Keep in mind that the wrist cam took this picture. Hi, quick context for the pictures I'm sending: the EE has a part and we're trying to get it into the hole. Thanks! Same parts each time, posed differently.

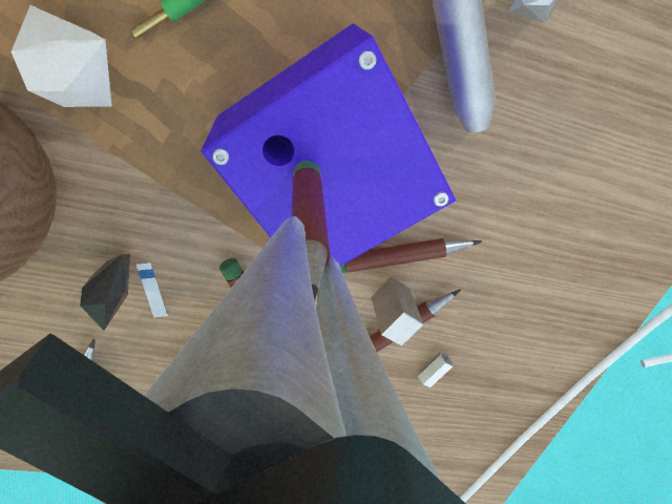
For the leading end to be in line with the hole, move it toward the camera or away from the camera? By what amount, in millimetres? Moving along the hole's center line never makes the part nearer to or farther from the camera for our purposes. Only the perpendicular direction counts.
toward, 9 mm
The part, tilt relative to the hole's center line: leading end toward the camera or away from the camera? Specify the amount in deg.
away, 2°
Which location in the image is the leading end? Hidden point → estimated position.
(306, 173)
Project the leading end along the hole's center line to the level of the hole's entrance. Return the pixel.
(306, 173)
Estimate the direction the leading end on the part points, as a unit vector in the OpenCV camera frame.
[-0.06, -0.48, 0.88]

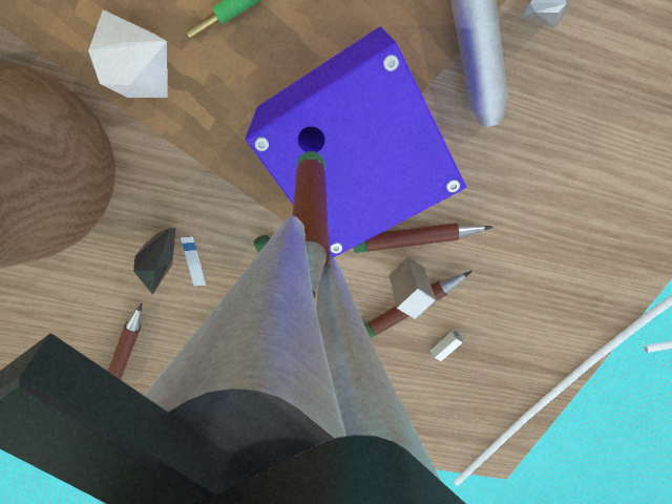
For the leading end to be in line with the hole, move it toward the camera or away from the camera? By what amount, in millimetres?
0 mm
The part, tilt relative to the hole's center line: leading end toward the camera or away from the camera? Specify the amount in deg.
0°
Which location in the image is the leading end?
(310, 163)
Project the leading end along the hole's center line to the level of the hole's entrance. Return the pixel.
(311, 140)
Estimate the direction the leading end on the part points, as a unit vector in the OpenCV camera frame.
[-0.03, -0.53, 0.84]

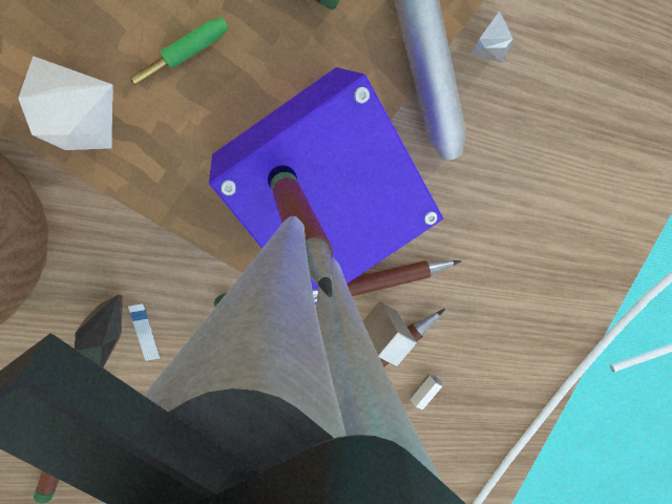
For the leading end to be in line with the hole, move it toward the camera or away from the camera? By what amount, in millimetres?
0 mm
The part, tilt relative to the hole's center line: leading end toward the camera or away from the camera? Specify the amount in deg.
0°
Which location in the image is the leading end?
(284, 184)
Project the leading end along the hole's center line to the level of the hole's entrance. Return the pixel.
(282, 179)
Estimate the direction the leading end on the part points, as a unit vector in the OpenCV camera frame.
[-0.21, -0.41, 0.89]

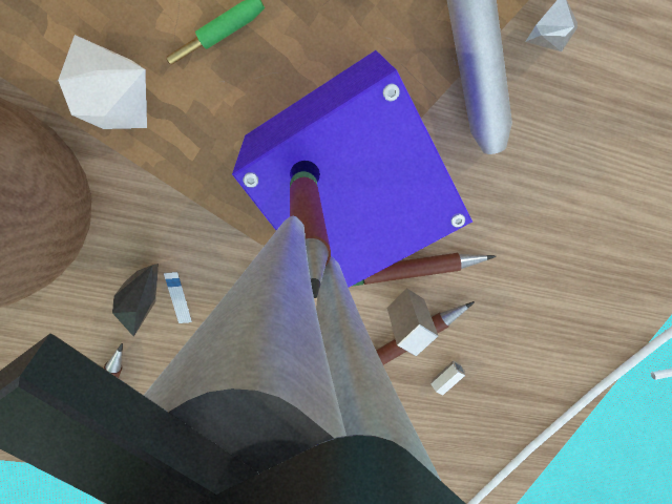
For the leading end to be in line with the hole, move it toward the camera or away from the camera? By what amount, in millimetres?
toward, 2 mm
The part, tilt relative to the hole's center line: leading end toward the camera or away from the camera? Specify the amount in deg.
away, 6°
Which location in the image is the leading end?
(303, 184)
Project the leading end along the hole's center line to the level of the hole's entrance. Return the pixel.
(303, 179)
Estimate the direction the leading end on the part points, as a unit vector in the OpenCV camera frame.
[-0.09, -0.41, 0.91]

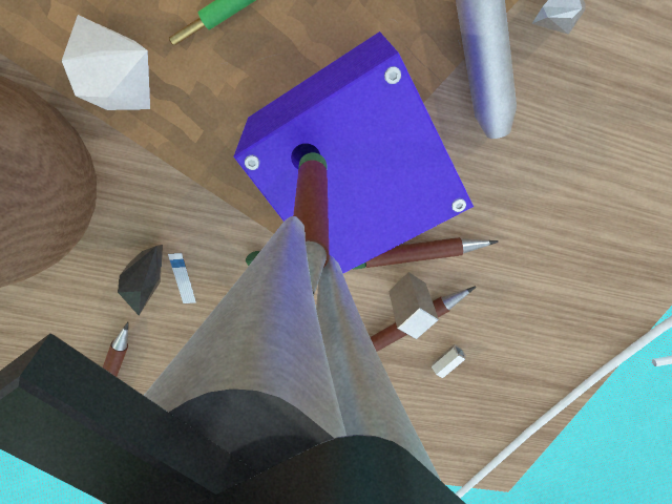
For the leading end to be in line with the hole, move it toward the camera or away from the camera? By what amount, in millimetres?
0 mm
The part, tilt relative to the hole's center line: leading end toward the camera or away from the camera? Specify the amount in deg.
away, 1°
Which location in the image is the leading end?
(313, 165)
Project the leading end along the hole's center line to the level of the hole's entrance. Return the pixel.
(312, 156)
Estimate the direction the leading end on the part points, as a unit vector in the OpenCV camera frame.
[-0.02, -0.53, 0.85]

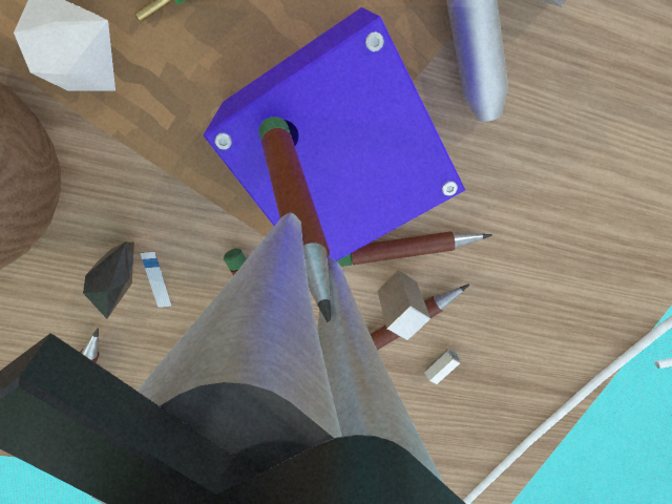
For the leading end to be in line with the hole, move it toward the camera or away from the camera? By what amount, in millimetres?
away, 2 mm
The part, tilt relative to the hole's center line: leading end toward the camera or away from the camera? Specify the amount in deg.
toward, 12°
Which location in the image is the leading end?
(273, 128)
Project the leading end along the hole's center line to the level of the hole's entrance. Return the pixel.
(273, 127)
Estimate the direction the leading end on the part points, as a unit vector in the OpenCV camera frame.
[-0.24, -0.70, 0.68]

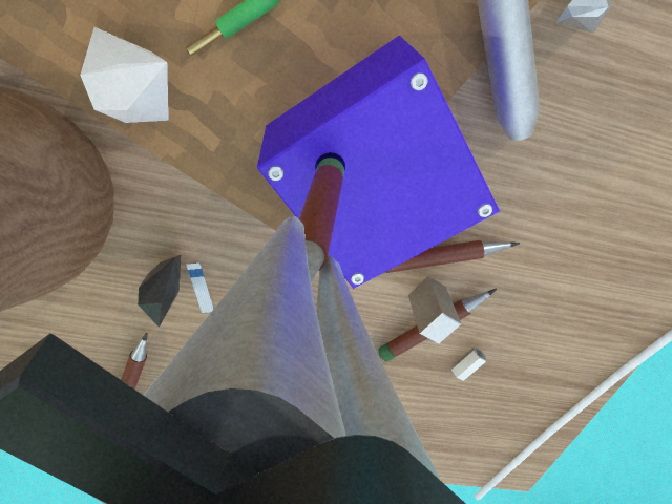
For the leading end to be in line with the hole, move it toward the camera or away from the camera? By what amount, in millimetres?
0 mm
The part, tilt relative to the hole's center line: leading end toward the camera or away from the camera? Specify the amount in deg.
away, 4°
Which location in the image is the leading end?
(330, 170)
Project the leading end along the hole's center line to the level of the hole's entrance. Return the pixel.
(330, 166)
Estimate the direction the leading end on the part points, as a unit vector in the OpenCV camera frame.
[0.09, -0.50, 0.86]

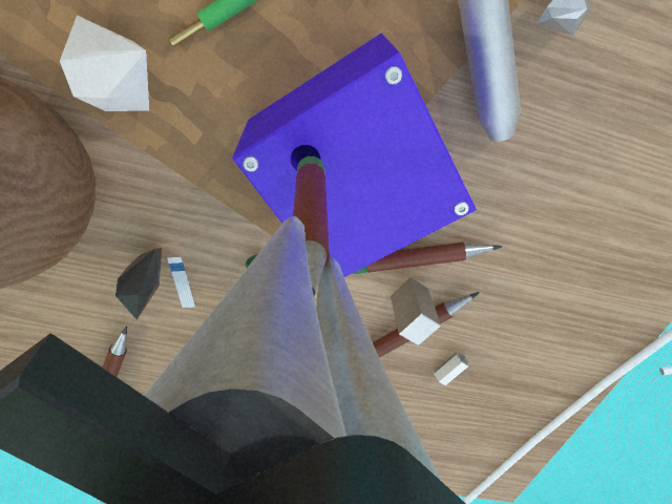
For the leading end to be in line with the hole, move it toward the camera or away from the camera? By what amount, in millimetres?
toward, 2 mm
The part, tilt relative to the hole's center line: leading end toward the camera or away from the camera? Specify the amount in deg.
away, 2°
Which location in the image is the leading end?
(311, 168)
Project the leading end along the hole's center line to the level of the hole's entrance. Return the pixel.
(311, 163)
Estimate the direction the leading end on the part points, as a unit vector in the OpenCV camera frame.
[-0.03, -0.51, 0.86]
